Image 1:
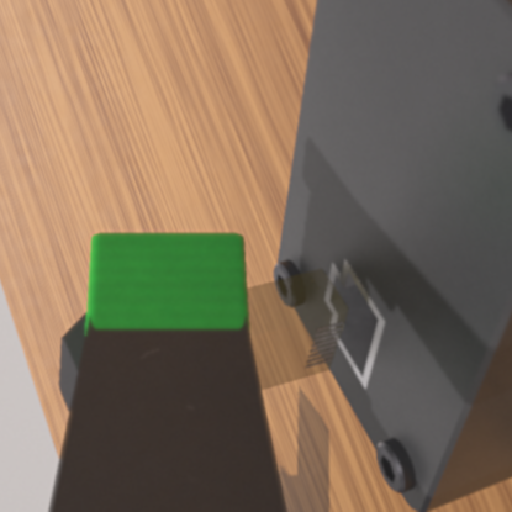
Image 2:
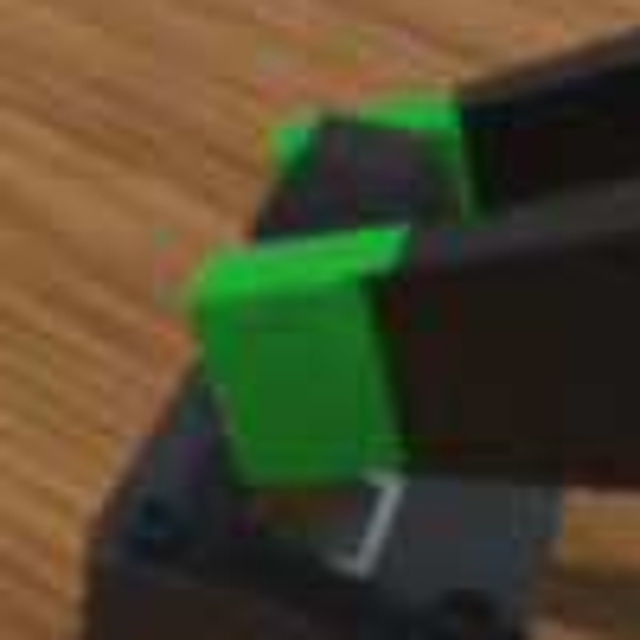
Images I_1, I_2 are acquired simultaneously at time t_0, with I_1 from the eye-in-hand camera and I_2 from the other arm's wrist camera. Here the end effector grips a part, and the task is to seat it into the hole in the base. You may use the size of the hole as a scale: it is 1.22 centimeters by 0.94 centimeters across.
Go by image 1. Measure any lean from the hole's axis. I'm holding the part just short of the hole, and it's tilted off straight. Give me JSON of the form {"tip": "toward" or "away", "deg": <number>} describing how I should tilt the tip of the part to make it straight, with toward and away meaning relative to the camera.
{"tip": "toward", "deg": 5}

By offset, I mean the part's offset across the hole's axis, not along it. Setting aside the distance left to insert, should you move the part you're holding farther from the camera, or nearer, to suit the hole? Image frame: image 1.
Nearer

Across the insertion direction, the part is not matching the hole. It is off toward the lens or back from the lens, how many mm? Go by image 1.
Back from the lens, 3.7 mm.

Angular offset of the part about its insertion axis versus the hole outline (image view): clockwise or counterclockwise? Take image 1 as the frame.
counterclockwise

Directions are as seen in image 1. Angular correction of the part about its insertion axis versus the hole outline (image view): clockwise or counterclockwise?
clockwise

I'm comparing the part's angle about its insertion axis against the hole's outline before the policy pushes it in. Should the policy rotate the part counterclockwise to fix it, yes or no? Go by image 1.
No.

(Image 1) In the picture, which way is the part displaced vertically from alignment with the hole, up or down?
Up

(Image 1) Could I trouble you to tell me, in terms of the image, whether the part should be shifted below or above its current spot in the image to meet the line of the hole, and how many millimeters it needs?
Below, 1.7 mm

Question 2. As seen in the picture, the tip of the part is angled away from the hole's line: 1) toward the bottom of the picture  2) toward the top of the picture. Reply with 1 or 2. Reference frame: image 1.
1

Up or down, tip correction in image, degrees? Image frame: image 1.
Up 3°

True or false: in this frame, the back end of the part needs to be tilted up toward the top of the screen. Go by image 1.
False
